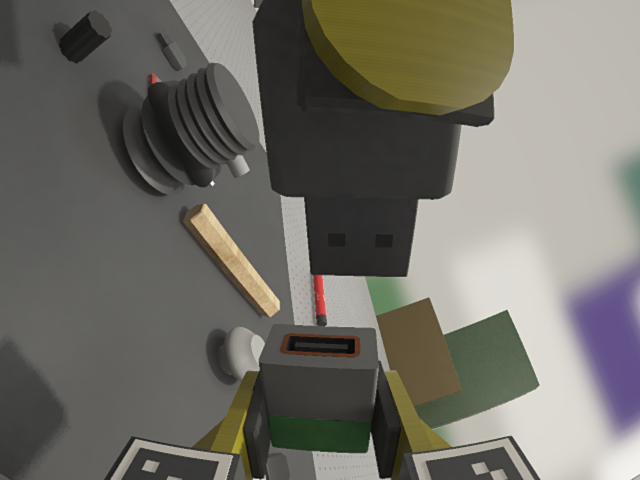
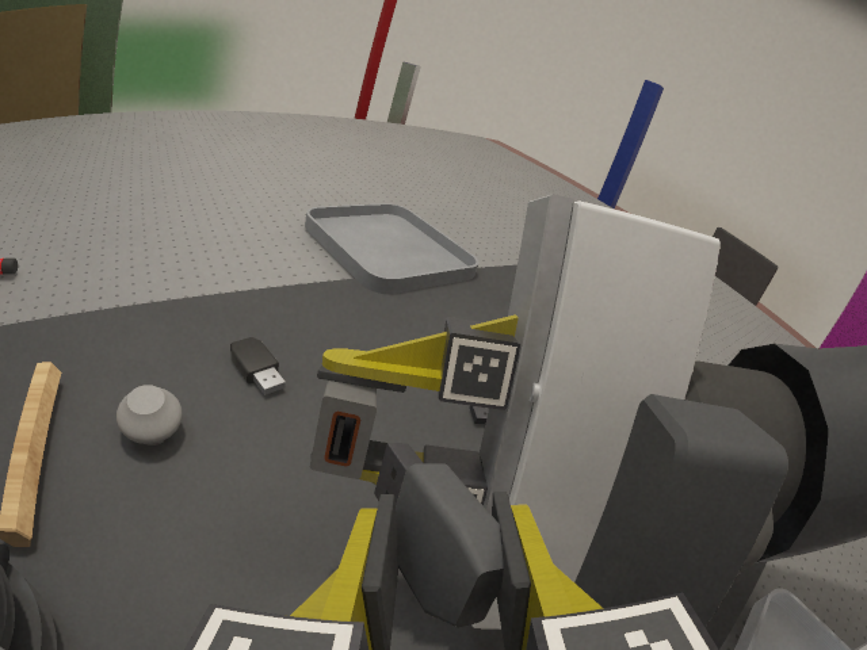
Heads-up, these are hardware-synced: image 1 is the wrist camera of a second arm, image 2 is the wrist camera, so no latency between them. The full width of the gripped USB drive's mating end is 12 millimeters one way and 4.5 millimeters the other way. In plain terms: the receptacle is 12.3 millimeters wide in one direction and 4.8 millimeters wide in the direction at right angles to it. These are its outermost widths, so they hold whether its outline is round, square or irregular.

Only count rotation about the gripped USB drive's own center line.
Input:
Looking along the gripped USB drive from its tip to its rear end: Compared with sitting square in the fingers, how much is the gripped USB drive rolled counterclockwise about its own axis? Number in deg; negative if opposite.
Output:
18.6
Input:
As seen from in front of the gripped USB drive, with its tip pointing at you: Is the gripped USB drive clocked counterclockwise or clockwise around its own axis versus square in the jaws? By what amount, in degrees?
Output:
18.6° counterclockwise
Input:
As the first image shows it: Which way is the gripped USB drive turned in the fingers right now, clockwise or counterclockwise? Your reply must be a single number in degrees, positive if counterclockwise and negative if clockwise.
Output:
-18.6
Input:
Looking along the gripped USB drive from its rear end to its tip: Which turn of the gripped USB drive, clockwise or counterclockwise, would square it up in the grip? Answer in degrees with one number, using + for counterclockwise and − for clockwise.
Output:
18.6
